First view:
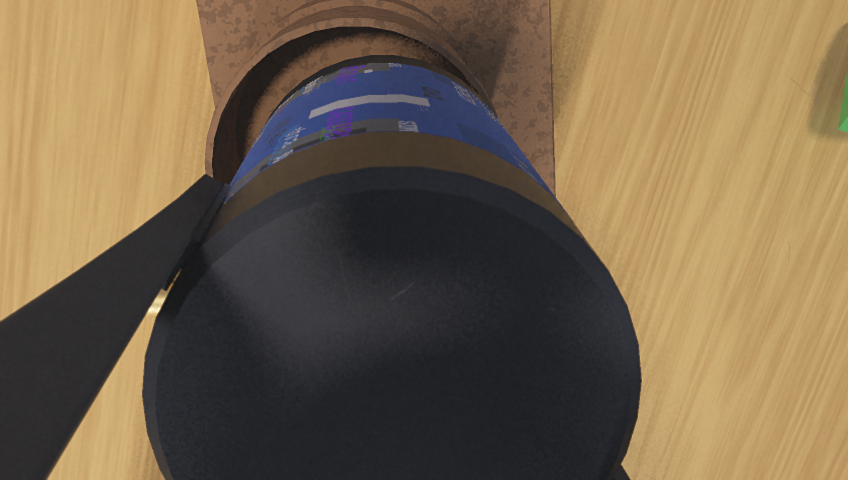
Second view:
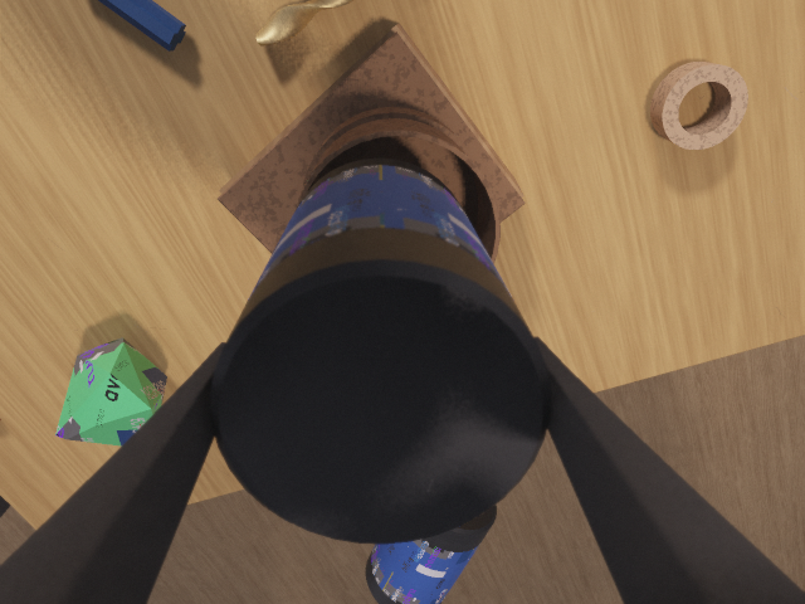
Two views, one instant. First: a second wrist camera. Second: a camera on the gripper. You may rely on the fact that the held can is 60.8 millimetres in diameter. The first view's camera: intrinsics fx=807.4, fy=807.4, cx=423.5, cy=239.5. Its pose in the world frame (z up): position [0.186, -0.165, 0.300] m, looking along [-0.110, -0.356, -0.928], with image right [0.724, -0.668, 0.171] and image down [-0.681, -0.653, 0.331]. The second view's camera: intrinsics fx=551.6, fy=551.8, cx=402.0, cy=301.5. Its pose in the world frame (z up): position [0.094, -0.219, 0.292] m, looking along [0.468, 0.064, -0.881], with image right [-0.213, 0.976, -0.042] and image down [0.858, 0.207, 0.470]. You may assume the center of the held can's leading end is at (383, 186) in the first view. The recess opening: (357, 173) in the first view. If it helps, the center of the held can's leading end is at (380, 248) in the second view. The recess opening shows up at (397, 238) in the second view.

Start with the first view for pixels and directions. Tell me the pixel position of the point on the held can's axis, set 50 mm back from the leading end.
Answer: (388, 266)
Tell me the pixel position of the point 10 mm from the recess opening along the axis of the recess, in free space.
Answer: (356, 185)
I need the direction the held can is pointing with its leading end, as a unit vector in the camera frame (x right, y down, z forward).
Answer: [-0.06, -0.34, 0.94]
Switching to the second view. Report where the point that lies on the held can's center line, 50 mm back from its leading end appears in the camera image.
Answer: (381, 311)
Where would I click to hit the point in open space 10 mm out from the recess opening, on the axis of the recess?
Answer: (398, 247)
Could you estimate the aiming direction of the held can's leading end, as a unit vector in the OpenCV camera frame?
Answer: [-0.04, -0.41, 0.91]
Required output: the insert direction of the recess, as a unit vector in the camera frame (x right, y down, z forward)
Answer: [-0.04, -0.41, 0.91]
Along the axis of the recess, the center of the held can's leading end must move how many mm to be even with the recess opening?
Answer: 4.9 mm
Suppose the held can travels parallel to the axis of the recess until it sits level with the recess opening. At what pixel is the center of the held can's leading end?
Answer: (380, 244)
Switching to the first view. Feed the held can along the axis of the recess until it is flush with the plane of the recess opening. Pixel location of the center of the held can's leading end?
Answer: (383, 180)
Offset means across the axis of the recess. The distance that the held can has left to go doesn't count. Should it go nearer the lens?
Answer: Yes
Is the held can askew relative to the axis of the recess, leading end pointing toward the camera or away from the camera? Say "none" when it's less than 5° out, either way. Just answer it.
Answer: none
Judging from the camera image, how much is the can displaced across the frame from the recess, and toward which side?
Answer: 6.1 mm toward the right
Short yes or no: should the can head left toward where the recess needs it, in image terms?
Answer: Yes
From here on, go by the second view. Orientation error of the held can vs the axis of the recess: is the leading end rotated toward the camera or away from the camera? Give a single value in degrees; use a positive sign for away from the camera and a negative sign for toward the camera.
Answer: 0
